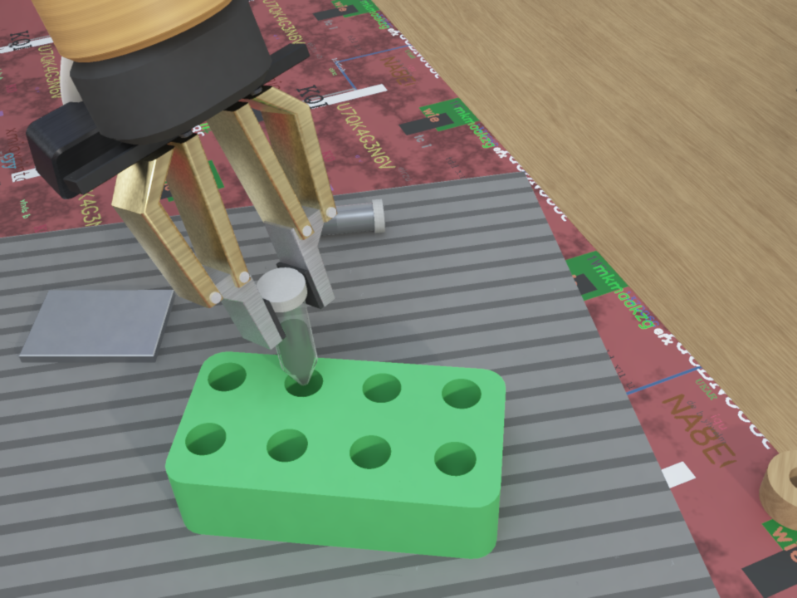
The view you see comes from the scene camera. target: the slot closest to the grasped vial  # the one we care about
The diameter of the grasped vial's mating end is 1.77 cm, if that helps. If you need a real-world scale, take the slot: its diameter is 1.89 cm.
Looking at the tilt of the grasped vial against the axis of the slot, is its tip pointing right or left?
Right
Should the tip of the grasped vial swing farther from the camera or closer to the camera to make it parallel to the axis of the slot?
Closer
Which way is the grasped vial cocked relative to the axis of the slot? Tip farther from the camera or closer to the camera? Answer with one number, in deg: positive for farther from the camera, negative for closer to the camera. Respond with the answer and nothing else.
+2
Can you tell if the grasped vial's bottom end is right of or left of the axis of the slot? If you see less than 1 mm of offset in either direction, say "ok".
ok
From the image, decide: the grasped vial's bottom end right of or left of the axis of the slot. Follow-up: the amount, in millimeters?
0 mm
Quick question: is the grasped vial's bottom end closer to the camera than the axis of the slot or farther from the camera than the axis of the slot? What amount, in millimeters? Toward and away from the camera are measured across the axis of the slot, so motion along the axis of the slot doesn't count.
0 mm
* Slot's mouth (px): (303, 382)
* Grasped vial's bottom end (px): (304, 382)
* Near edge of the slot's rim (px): (306, 396)
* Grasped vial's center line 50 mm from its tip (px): (286, 311)
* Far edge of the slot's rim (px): (301, 368)
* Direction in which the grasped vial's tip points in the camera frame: [0.08, 0.70, 0.71]
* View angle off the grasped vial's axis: 40°
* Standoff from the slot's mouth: 0 mm
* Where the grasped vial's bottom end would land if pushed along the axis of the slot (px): (304, 382)
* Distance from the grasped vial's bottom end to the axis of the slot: 0 mm
